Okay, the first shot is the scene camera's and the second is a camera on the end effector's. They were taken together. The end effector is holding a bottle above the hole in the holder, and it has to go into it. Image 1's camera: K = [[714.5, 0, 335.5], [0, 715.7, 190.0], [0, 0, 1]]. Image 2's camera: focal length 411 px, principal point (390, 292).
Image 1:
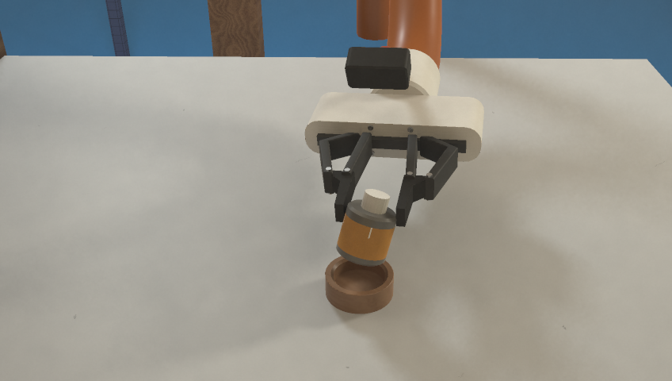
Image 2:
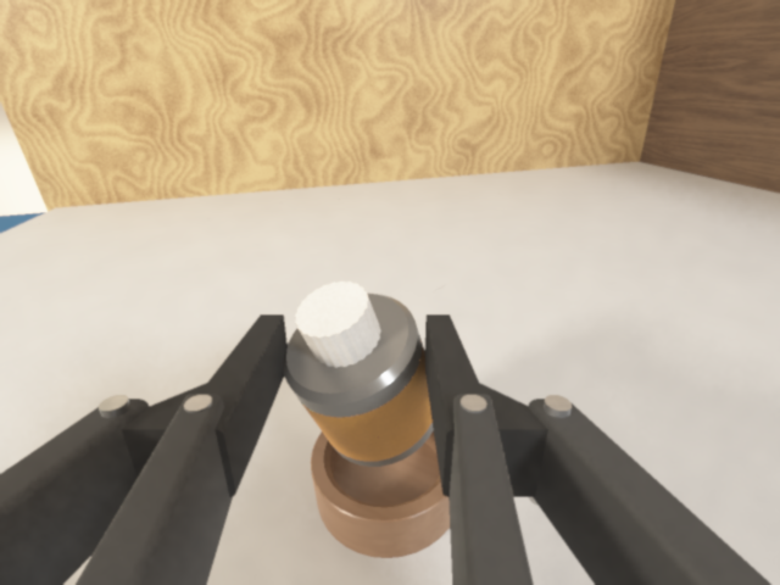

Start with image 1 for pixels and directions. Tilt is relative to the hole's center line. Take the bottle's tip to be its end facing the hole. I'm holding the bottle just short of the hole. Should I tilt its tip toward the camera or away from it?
Away from the camera.
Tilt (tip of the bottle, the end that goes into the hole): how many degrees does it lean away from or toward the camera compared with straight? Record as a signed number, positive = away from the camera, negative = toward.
-13.7°
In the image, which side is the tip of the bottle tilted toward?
Left
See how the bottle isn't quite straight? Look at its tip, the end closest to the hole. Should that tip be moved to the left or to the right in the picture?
Right
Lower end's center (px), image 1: (359, 255)
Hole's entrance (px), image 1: (359, 273)
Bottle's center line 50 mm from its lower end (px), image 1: (377, 194)
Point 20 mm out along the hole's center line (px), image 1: (359, 252)
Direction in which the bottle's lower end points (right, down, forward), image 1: [-0.25, 0.92, 0.31]
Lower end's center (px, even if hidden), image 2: (383, 411)
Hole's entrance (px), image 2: (386, 449)
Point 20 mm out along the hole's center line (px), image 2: (383, 406)
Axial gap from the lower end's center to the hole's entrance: 17 mm
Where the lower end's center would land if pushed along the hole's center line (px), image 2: (385, 449)
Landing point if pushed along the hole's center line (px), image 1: (359, 273)
